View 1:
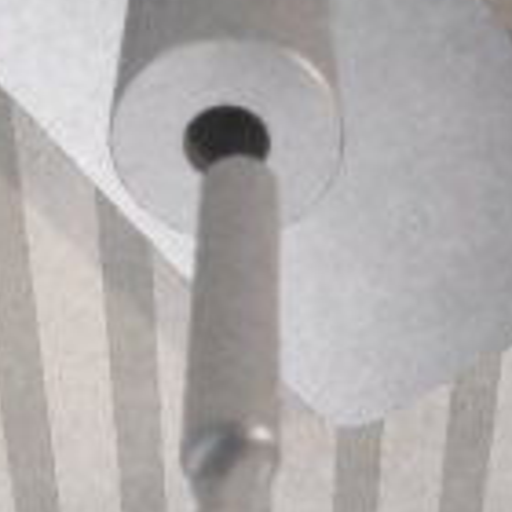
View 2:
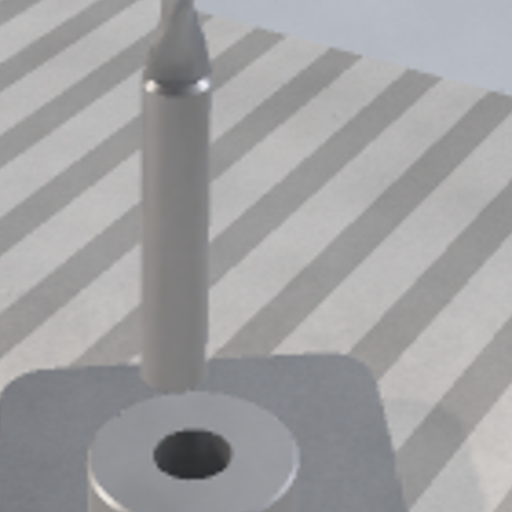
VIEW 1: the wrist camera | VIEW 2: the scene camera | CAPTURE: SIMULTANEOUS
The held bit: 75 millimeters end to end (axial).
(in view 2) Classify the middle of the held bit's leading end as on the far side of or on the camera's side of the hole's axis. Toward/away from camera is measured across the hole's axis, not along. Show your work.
View 2: leading end at x=173, y=377, hole at x=192, y=454
View 1: leading end at x=239, y=185, hole at x=226, y=143
Let g be the gap along the axis, d the offset away from view 2's camera, and s the offset to the right in view 2
s ≈ -1.8 mm
In view 2 it looks 7.3 mm out along the axis: 0.79 g + 0.61 d = 7.3
In view 1 it looks 1.1 mm across the axis (right is positive): 0.58 d - 0.82 s = 1.1
Solving: g = 9.7 mm, d = -0.6 mm
Final answer: camera's side
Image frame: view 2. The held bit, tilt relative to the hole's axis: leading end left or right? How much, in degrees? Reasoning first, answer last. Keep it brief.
Leading end at x=173, y=377
30 mm back along its center line: x=176, y=110
If it were straight, that would be at x=169, y=110
The difference has a component of 6.7 px right
At about 10.53 px/mm, that's 6.7 / 10.53 = 0.6 mm
Its back end leans asin(0.6 / 30) = 1° that way, so its leading end points left
Final answer: left, 1°
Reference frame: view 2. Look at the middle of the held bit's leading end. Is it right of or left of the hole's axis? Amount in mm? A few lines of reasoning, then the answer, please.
Leading end at x=173, y=377, hole at x=192, y=454
Gap along the axis ≈ 9.7 mm
Pushed straight in, it lands at x=174, y=458
Its miss has a component of 18.1 px left
Scale that way ≈ 9.86 px/mm
Offset = 18.1 / 9.86 = 1.8 mm
Final answer: left, 1.8 mm
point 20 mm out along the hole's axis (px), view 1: x=224, y=270
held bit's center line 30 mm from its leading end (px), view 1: x=231, y=425
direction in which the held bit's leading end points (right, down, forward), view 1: [0.00, -0.60, 0.80]
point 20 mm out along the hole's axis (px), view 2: x=190, y=284
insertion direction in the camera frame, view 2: [0.00, 0.94, 0.33]
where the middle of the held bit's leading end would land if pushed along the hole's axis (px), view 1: x=239, y=128
